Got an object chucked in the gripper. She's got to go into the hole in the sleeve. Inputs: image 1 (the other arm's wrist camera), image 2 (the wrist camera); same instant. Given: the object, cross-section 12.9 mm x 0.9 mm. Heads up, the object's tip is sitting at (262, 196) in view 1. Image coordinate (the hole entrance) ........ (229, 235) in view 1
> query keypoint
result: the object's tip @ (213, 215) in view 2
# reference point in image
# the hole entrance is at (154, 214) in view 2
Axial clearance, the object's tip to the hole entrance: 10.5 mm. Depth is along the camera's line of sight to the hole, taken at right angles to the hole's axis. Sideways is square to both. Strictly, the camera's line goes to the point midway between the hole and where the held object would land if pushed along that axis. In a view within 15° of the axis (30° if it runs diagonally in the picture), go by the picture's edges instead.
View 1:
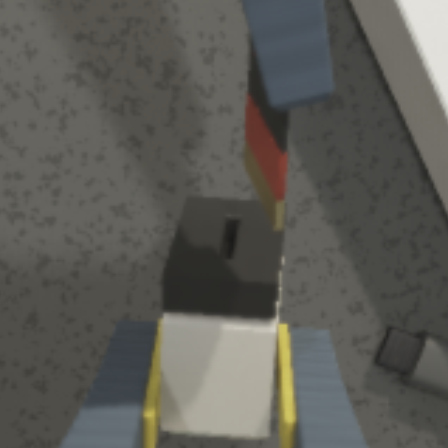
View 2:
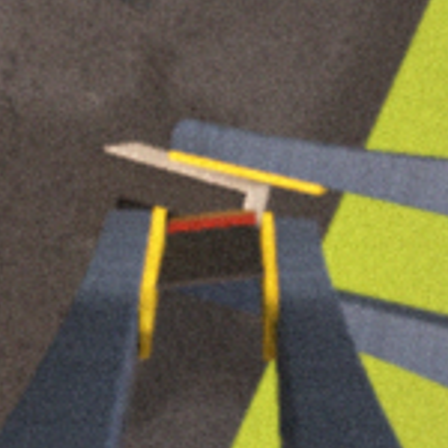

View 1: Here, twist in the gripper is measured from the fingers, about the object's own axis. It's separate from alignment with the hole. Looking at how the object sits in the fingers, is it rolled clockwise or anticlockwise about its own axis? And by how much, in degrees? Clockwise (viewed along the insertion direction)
9° anticlockwise
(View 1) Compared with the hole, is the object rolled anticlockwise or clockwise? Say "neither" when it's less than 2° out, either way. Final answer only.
anticlockwise
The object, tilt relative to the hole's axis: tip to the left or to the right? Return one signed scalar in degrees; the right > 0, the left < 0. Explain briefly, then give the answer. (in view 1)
Tip at (262, 196)
10 mm back along its center line: (266, 121)
If it were straight, that would be at (267, 111)
The difference has a component of 0.7 px to the left
At about 9.07 px/mm, that's 0.7 / 9.07 = 0.1 mm
Its rear end leans asin(0.1 / 10) = 1° that way, so its tip points to the right
Final answer: +1
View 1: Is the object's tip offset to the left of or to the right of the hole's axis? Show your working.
Tip at (262, 196), hole at (229, 235)
Gap along the axis ≈ 10.5 mm
Pushed straight in, it lands at (257, 277)
Its miss has a component of 30.5 px to the right
Scale that way ≈ 7.95 px/mm
Offset = 30.5 / 7.95 = 3.8 mm
Final answer: right
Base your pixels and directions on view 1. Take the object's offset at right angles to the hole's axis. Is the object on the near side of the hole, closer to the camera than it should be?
Yes
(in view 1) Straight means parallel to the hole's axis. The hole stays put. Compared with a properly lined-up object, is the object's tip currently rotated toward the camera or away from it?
The tip is rotated 15° away from the camera.
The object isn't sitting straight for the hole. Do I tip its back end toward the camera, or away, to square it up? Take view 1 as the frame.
Away
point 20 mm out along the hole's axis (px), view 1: (235, 84)
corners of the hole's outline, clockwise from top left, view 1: (227, 215), (239, 216), (231, 258), (218, 257)
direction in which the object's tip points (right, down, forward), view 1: [-0.06, 0.71, 0.70]
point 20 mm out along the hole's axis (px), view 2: (112, 230)
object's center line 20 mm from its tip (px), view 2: (212, 242)
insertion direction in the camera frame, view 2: [0.16, -0.14, 0.98]
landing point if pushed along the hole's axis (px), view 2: (230, 208)
